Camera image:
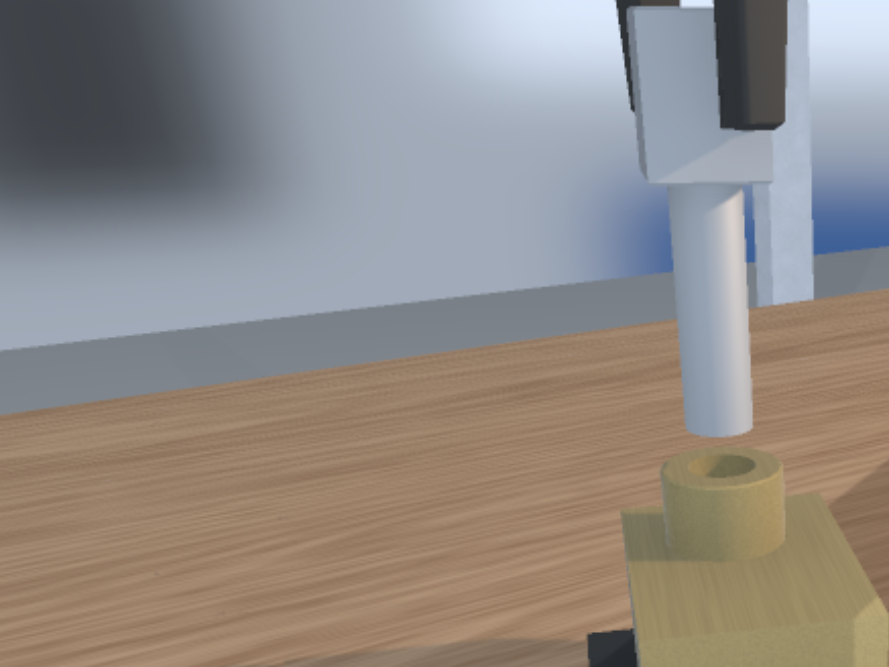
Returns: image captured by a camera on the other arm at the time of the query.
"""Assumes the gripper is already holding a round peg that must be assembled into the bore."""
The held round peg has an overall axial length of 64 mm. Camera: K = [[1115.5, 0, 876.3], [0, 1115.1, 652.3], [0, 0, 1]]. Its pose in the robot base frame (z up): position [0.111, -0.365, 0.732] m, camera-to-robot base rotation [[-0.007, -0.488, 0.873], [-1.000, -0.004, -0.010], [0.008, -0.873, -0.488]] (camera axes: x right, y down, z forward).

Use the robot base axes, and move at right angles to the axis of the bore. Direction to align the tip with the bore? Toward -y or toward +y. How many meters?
0.0000 m

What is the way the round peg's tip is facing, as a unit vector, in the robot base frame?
[0.01, 0.00, -1.00]

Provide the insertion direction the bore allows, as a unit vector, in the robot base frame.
[0.00, 0.00, -1.00]

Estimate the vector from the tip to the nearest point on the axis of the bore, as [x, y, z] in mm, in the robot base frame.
[0.0, 0.0, 0.0]

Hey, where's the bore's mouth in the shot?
[721, 465]

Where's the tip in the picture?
[719, 426]

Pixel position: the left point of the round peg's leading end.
[685, 427]

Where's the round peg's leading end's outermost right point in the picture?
[753, 425]

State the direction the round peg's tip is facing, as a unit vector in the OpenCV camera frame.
[-0.01, 0.87, 0.49]

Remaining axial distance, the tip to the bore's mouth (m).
0.0074 m

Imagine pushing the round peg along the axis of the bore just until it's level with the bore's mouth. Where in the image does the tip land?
[721, 465]

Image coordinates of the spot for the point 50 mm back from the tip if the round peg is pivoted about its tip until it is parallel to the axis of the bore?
[699, 113]
